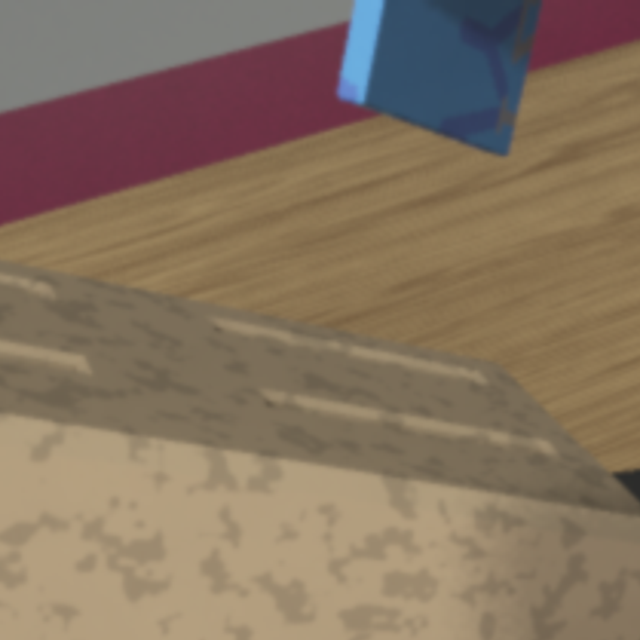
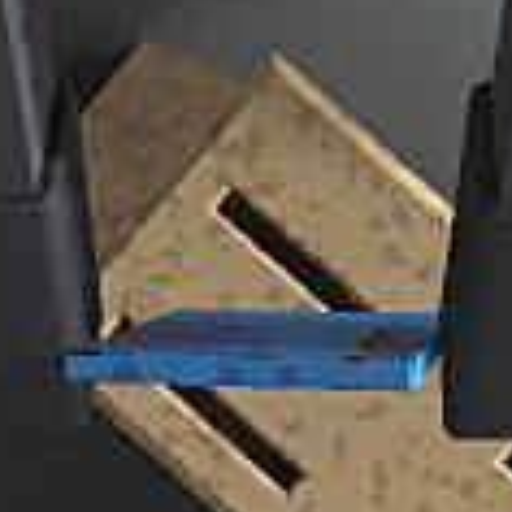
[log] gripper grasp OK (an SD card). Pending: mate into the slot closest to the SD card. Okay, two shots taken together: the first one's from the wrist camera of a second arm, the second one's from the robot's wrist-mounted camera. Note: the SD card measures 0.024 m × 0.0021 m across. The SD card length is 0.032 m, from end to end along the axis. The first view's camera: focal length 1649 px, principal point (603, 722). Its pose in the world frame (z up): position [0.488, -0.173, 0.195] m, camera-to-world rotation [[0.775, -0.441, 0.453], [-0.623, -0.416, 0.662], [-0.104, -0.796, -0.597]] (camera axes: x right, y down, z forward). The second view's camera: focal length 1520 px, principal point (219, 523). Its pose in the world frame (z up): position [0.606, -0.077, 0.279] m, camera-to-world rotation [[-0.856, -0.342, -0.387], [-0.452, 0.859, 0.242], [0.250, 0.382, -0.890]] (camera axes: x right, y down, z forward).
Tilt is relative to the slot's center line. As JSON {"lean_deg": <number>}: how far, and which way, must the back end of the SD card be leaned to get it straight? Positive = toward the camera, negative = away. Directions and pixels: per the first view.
{"lean_deg": 10.2}
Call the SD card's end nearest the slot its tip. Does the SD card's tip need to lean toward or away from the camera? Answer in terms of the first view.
It needs to lean away from the camera.
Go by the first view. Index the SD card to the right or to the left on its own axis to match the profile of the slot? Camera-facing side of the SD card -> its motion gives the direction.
left
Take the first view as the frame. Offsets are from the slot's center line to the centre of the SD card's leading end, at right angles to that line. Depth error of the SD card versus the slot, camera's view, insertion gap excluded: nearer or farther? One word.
farther
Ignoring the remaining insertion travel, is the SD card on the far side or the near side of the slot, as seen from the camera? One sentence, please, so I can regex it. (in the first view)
It is on the far side.
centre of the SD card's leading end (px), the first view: (429, 130)
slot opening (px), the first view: (415, 424)
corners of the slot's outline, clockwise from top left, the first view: (264, 391), (543, 442), (555, 454), (273, 404)
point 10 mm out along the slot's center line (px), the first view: (450, 305)
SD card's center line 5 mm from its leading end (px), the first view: (444, 61)
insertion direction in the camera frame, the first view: [-0.32, 0.85, 0.41]
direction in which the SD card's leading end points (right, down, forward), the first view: [-0.24, 0.94, 0.26]
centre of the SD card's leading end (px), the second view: (313, 323)
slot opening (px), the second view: (313, 278)
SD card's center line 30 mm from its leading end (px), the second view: (240, 367)
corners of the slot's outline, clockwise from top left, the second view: (231, 188), (413, 349), (396, 369), (214, 208)
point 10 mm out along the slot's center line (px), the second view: (309, 271)
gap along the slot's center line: 22 mm
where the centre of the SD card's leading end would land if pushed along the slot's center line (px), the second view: (321, 331)
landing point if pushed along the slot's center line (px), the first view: (356, 400)
